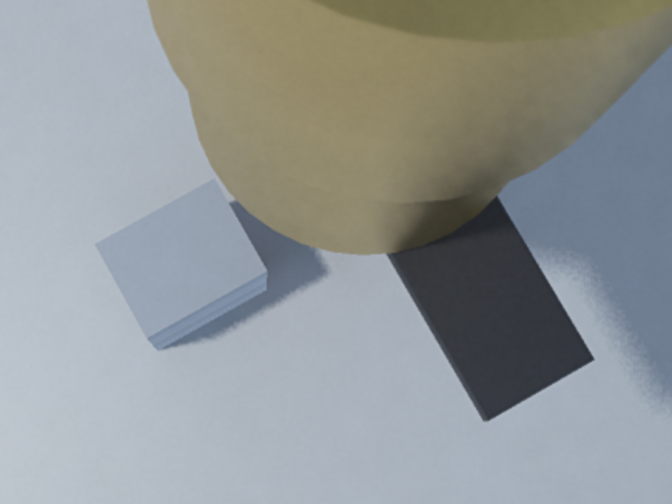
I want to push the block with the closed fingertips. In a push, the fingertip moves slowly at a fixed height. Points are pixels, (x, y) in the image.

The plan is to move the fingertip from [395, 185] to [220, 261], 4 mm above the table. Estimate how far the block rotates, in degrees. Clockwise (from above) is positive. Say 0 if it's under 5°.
0
